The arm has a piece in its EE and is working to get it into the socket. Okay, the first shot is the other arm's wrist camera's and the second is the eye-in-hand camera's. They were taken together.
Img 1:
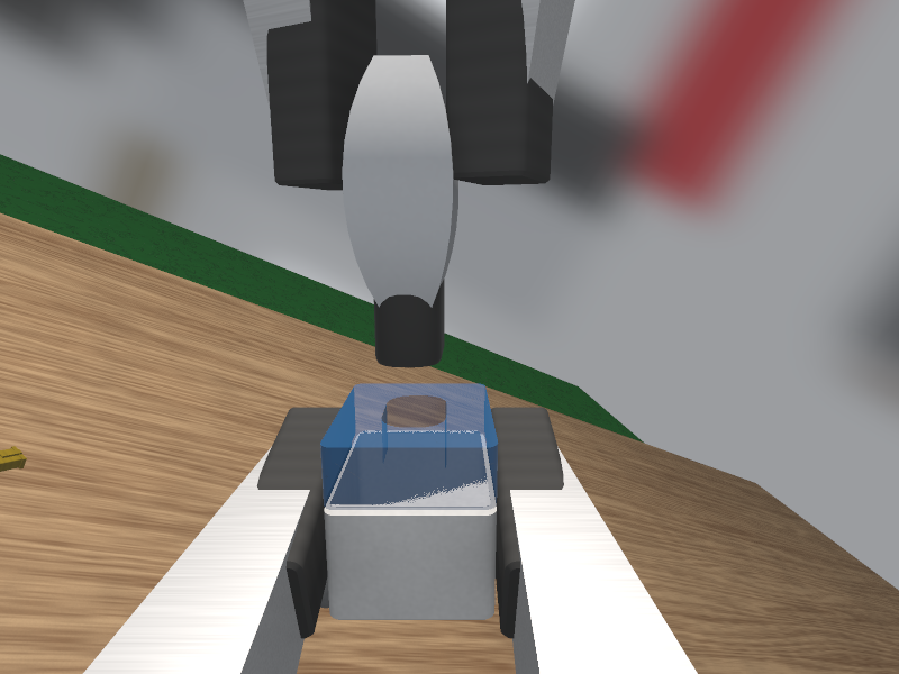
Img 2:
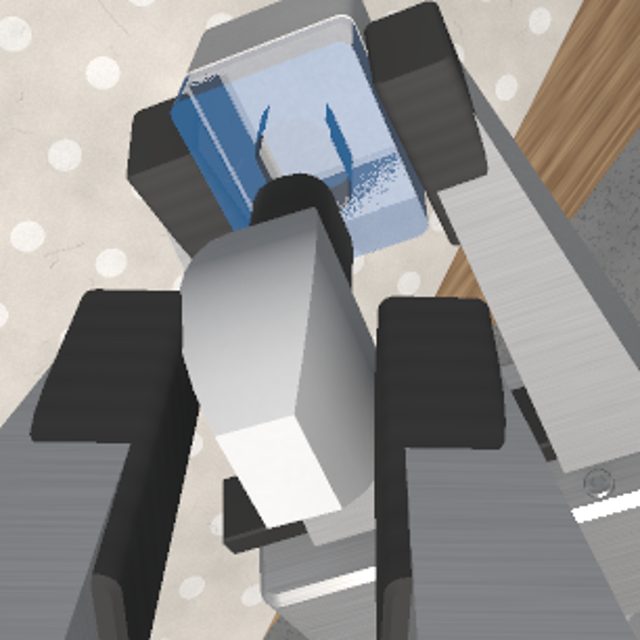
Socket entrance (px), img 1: (415, 410)
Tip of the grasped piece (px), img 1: (411, 355)
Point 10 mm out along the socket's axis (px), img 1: (414, 342)
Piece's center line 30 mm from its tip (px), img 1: (407, 121)
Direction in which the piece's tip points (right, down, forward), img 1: [0.00, 0.98, 0.22]
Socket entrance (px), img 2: (304, 171)
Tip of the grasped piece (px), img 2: (304, 224)
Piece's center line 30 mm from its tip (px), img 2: (285, 418)
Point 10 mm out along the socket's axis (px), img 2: (298, 216)
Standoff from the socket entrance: 8.6 mm
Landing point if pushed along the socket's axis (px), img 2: (308, 185)
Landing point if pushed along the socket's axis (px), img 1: (412, 414)
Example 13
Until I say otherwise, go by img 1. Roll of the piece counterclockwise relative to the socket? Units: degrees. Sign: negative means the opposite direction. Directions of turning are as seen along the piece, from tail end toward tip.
-2.8
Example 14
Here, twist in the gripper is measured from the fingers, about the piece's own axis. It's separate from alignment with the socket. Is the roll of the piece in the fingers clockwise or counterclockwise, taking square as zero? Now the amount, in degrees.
Counterclockwise, 21.1°
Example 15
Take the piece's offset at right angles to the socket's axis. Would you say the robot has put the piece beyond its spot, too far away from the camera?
No
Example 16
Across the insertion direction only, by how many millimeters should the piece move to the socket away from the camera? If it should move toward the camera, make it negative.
+1.8 mm
